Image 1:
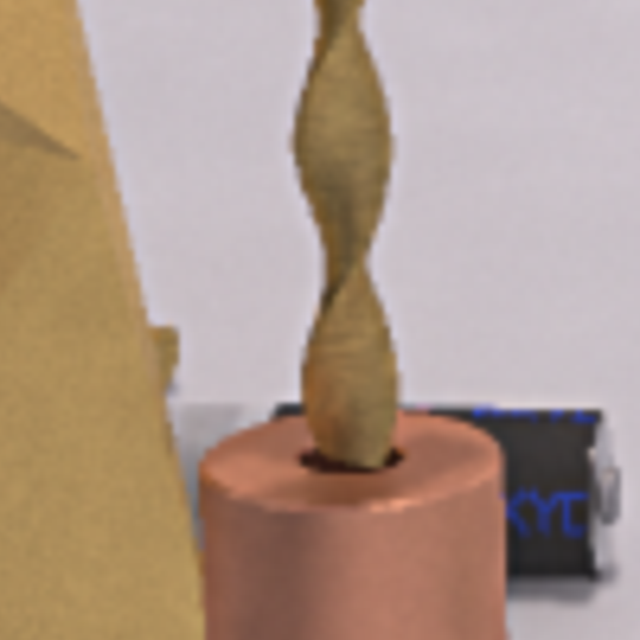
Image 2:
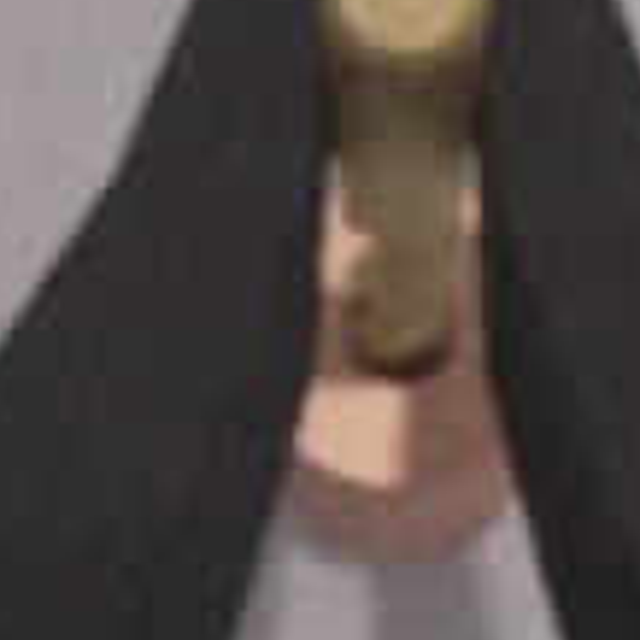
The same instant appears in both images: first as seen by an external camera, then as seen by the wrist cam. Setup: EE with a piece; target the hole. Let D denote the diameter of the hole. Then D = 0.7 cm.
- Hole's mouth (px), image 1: (350, 456)
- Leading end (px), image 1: (351, 453)
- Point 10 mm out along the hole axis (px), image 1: (346, 312)
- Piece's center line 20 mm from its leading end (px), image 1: (342, 166)
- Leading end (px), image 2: (401, 328)
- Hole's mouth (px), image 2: (400, 330)
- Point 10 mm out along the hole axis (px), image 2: (401, 299)
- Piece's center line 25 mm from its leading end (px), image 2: (402, 246)
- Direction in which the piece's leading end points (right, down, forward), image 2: [-0.01, 0.38, 0.92]
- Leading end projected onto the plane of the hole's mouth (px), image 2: (401, 329)
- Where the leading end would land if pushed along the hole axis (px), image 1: (351, 455)
